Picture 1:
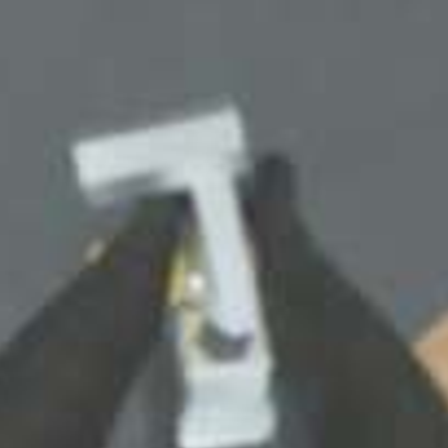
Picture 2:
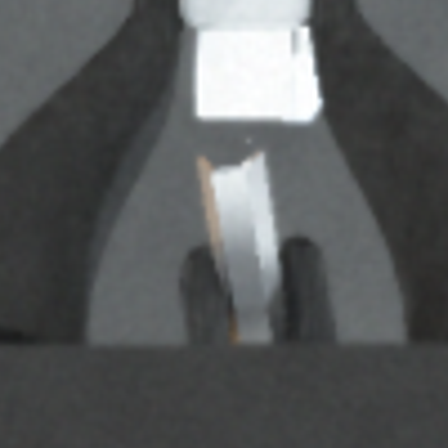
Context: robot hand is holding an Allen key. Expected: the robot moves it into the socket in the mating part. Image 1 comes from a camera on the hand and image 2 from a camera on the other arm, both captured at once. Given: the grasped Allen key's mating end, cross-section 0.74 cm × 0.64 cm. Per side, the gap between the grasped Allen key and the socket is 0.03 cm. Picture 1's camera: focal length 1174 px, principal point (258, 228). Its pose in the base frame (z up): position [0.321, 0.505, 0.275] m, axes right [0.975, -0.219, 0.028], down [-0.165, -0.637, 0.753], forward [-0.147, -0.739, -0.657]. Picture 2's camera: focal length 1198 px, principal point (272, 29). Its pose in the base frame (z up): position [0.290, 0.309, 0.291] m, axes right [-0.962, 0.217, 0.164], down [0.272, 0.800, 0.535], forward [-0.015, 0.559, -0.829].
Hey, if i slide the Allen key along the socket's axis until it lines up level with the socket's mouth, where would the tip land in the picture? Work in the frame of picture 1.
(238, 333)
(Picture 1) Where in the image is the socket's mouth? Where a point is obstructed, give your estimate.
(224, 337)
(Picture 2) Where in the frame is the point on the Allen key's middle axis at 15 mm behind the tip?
(246, 262)
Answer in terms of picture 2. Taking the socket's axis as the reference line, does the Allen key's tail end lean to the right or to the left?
right
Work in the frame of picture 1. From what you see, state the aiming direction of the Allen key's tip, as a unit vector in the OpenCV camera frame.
[0.09, 0.54, 0.84]
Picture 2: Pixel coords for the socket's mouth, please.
(246, 100)
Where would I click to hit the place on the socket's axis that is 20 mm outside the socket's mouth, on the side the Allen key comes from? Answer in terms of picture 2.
(246, 259)
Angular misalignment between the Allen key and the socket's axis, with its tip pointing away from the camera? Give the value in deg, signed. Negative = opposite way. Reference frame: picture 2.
-4
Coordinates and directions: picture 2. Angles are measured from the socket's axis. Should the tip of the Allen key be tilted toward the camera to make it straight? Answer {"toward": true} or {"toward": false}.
{"toward": false}
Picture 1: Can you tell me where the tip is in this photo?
(240, 311)
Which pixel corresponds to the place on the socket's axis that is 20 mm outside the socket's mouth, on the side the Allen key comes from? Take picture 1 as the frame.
(228, 262)
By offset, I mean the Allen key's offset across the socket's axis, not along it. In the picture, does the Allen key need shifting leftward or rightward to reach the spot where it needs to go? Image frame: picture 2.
It needs shifting rightward.
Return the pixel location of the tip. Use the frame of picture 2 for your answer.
(229, 152)
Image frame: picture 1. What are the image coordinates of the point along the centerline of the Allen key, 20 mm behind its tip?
(220, 222)
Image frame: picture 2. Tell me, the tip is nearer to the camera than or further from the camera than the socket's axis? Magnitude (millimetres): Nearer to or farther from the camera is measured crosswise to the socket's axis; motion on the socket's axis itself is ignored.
further, 0.3 mm
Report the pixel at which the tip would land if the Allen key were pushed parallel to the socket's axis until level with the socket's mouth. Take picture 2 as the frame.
(229, 99)
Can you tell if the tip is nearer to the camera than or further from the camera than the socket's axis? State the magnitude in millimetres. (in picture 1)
further, 0.7 mm
